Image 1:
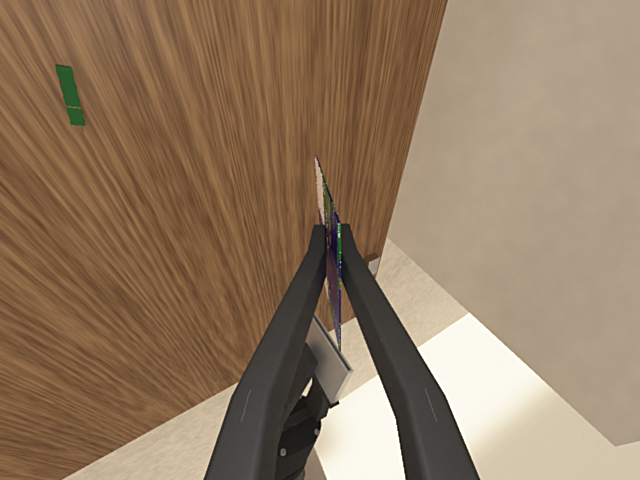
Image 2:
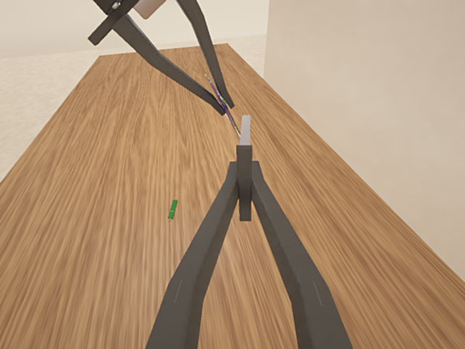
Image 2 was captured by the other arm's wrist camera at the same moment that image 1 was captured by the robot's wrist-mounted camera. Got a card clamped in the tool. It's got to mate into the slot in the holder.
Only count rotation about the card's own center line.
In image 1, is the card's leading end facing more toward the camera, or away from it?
Away
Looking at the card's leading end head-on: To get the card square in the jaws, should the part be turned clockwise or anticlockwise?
Anticlockwise
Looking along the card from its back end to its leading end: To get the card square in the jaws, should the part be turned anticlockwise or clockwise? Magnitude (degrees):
Clockwise, 10°
